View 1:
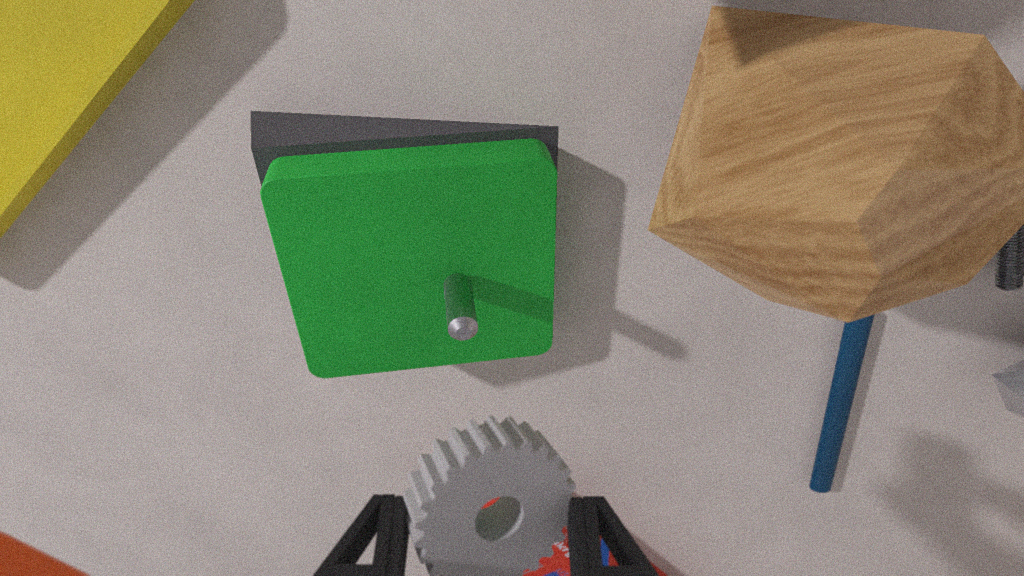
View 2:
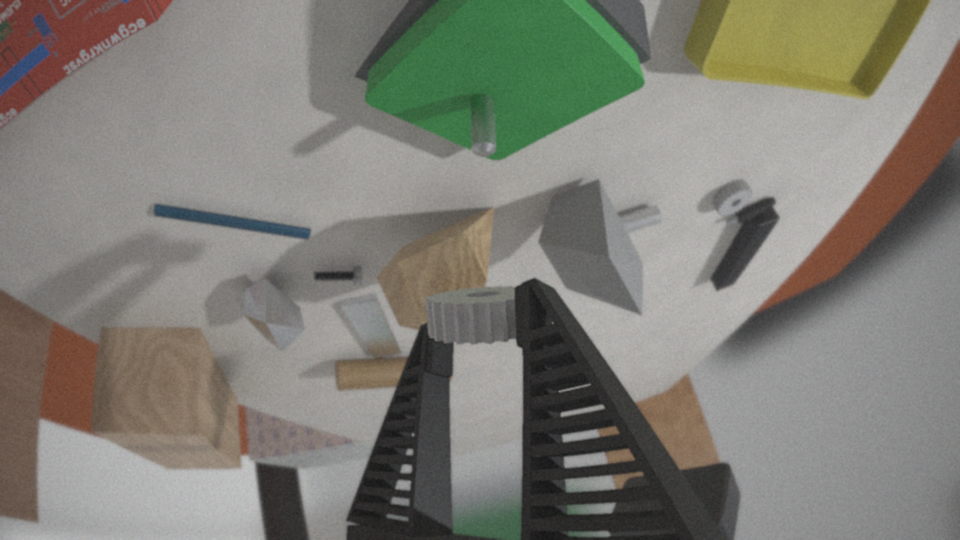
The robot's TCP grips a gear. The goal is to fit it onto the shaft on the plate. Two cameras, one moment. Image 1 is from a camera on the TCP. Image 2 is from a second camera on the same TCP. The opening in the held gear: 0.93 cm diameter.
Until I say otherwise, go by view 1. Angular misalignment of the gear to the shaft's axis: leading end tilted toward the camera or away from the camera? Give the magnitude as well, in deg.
away, 16.4 deg

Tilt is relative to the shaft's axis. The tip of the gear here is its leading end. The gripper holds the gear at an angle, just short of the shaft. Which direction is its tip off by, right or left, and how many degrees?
Left, 14.2 degrees

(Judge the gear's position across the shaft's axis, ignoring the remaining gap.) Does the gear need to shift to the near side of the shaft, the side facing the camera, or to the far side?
near

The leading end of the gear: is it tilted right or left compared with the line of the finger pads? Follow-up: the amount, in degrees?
left, 19.9 deg

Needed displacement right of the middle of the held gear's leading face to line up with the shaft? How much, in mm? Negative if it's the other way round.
+0.3

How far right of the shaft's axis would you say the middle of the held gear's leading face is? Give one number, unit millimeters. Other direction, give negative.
-0.3

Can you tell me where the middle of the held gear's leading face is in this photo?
(482, 488)

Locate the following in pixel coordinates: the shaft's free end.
(463, 333)

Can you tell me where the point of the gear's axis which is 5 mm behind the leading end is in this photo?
(490, 503)

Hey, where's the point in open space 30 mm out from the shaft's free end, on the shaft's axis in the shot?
(475, 424)

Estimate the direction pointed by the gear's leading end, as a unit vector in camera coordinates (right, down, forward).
[-0.36, -0.29, 0.89]

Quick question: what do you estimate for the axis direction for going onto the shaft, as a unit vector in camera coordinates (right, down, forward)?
[-0.14, -0.58, 0.80]

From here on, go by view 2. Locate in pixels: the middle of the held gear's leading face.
(483, 294)

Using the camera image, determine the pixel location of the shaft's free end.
(483, 154)

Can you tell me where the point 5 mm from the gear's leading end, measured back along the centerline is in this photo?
(484, 312)

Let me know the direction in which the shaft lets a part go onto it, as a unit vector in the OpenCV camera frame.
[-0.03, -0.96, 0.29]

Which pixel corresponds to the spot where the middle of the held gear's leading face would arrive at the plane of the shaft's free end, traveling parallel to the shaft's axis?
(479, 151)

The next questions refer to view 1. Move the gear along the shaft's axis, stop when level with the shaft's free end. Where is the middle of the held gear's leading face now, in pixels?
(463, 340)

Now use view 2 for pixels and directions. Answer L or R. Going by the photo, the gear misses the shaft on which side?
L

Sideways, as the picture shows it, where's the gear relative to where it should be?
Too far left

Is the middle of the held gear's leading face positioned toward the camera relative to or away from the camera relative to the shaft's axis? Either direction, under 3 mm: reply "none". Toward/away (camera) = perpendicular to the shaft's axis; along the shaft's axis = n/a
none
